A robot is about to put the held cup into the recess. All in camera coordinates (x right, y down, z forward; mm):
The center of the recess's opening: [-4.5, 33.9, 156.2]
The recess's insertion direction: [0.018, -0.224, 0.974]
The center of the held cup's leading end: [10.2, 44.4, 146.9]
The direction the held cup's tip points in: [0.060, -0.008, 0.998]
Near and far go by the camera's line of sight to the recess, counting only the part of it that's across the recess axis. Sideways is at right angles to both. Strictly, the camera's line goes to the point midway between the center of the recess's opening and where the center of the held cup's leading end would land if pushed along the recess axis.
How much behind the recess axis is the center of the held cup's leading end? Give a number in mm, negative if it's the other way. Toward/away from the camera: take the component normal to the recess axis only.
+8.2
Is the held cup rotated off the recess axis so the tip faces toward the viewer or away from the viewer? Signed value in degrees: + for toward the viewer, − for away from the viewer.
-13
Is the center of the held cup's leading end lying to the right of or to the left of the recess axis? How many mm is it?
Right, 14.8 mm
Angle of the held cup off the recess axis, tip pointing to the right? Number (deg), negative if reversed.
+2
